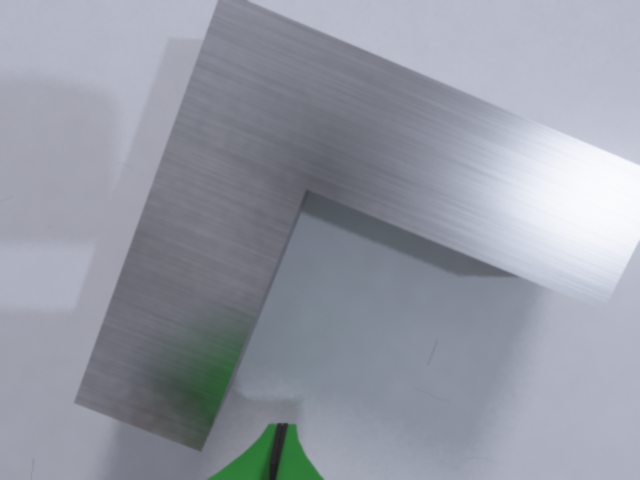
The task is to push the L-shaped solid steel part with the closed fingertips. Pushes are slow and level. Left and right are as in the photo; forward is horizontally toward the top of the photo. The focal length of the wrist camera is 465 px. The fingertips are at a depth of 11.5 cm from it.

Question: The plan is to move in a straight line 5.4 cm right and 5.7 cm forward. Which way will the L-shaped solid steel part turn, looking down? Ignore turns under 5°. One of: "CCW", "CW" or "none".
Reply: CCW

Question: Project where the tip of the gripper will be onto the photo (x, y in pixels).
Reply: [512, 202]

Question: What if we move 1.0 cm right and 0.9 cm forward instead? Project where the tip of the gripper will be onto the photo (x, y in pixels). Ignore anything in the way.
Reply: [323, 399]
